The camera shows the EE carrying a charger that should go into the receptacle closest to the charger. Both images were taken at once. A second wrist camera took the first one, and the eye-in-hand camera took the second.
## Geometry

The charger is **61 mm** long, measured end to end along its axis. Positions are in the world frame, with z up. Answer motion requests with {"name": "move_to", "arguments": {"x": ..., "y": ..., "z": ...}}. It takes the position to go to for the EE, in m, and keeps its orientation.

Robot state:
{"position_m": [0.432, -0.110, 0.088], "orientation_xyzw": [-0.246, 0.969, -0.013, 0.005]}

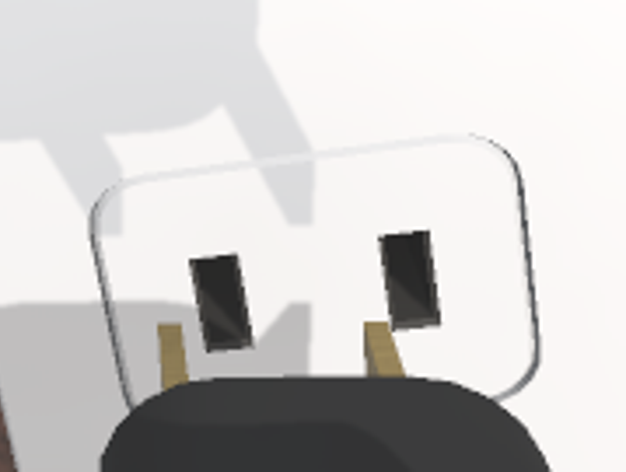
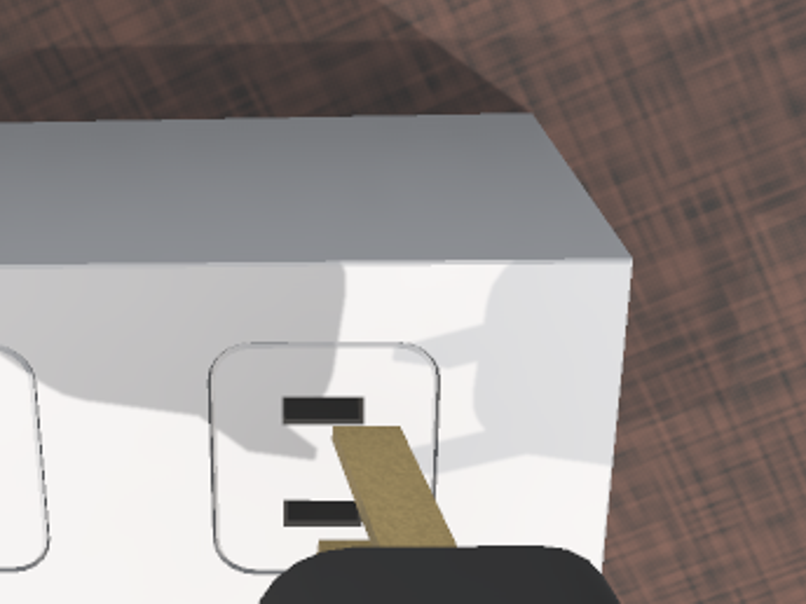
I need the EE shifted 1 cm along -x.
{"name": "move_to", "arguments": {"x": 0.422, "y": -0.110, "z": 0.088}}

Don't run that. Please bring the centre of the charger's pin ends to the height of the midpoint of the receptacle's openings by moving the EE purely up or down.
{"name": "move_to", "arguments": {"x": 0.432, "y": -0.110, "z": 0.080}}
